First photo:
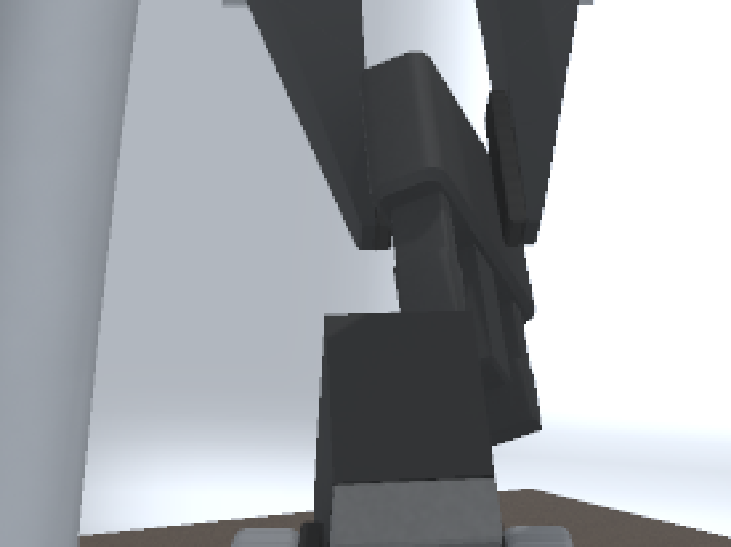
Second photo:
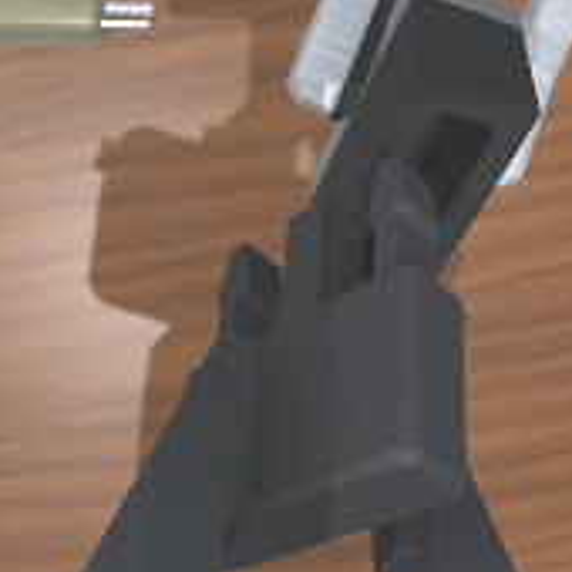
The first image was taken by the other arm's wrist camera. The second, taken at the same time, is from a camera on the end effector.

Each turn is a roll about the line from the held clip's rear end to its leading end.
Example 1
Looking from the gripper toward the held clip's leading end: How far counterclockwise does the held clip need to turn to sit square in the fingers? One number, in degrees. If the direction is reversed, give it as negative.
+28
